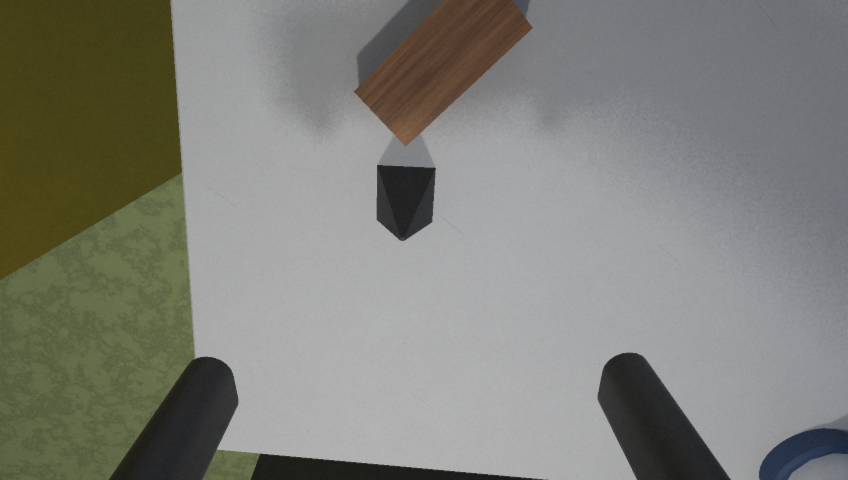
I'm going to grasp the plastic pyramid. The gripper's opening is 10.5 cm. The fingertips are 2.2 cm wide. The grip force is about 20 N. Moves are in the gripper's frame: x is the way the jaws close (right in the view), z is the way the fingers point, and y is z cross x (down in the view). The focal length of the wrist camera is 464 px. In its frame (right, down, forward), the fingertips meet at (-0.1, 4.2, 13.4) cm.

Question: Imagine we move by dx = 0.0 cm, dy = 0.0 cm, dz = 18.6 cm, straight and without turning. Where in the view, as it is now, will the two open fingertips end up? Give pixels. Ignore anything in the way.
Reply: (337, 188) and (497, 187)

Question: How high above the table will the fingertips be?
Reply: 1.4 cm

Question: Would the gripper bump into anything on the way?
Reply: No.

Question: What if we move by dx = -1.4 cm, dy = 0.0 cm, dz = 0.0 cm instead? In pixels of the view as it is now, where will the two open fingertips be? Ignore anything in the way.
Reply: (185, 387) and (550, 383)
